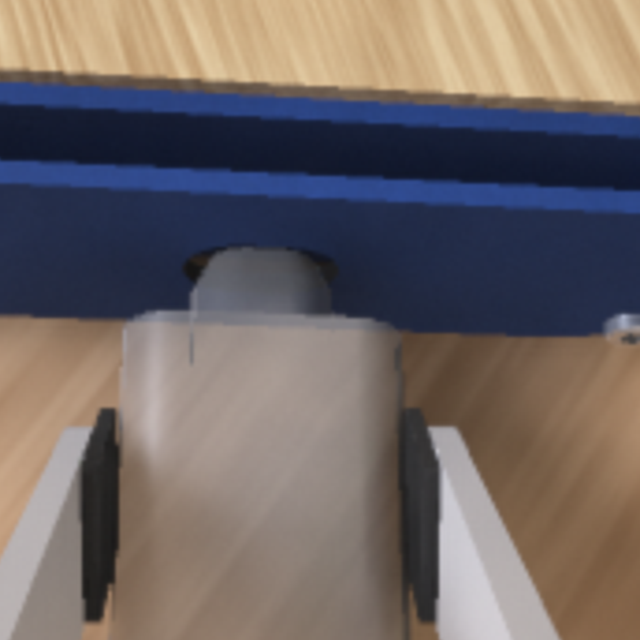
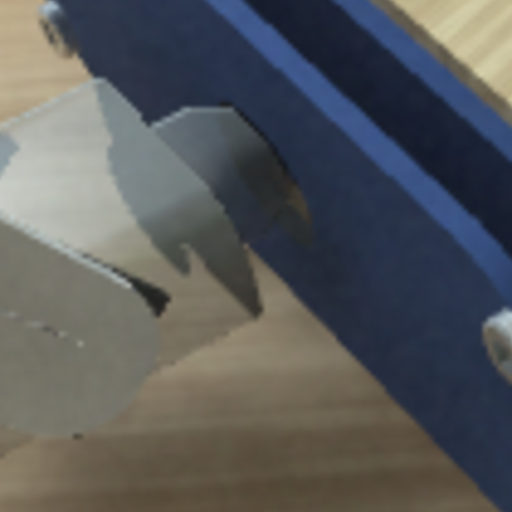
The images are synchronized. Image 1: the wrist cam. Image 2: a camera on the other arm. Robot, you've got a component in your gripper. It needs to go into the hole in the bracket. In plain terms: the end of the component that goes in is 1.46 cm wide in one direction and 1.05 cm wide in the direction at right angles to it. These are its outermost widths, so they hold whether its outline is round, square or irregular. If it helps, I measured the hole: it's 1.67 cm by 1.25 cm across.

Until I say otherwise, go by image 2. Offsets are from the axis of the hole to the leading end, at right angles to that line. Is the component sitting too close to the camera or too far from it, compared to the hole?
Too close
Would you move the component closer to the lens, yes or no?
No
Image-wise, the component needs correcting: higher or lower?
Lower
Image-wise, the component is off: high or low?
High
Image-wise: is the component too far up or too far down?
Too far up
